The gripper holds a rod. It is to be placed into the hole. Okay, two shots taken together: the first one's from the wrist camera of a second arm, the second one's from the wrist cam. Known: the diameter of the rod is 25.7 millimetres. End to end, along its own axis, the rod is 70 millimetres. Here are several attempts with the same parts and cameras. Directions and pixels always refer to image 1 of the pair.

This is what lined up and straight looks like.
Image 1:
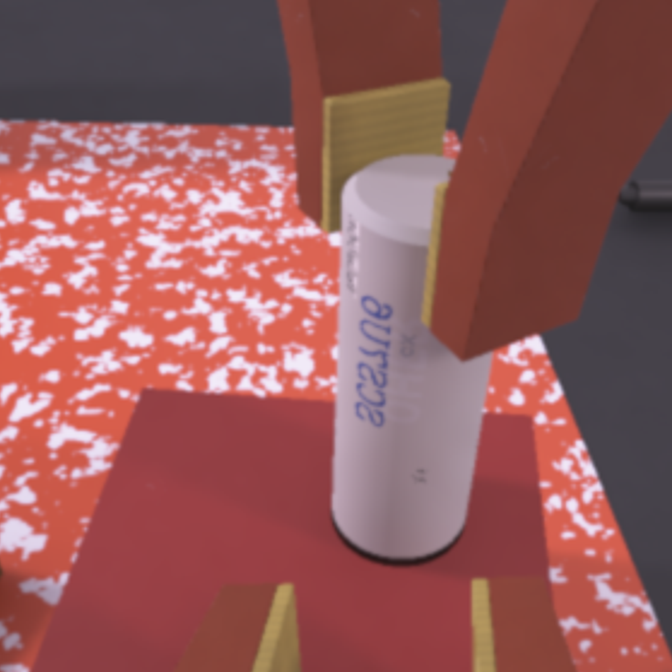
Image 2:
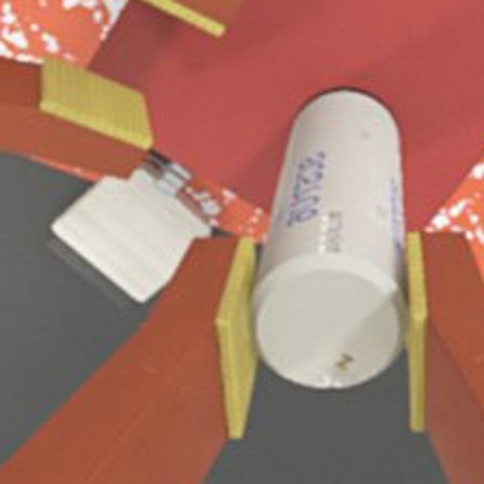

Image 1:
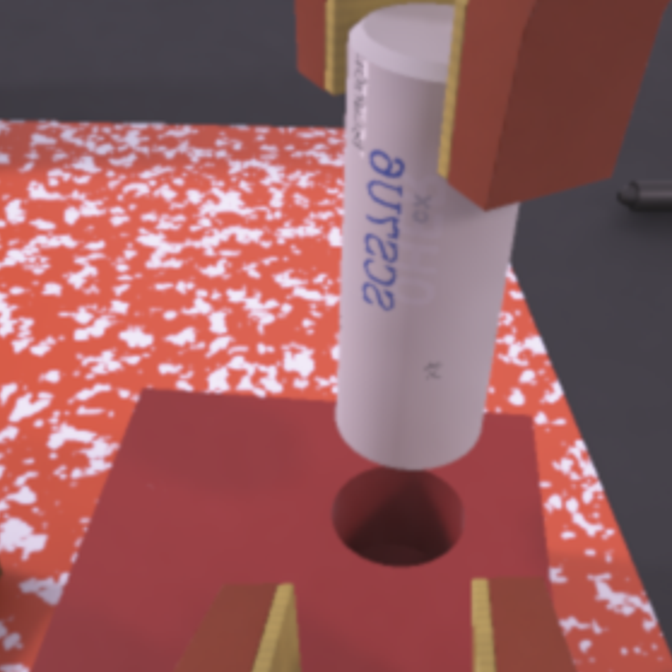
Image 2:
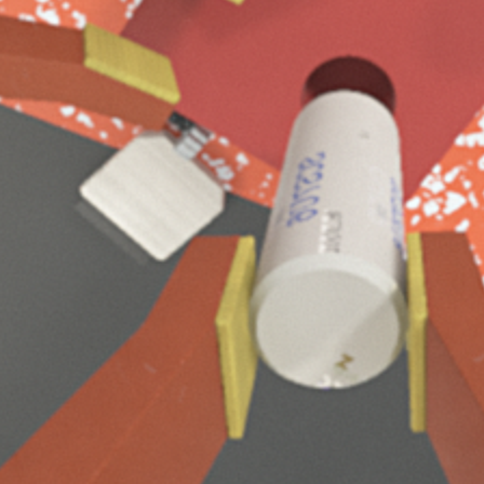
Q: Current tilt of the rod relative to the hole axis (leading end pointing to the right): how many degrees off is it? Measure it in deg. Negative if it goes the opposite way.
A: 0
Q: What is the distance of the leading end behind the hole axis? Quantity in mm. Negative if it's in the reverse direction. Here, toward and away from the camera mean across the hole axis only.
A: 0
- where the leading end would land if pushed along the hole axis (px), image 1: (399, 513)
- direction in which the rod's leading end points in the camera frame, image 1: [-0.12, 0.77, 0.62]
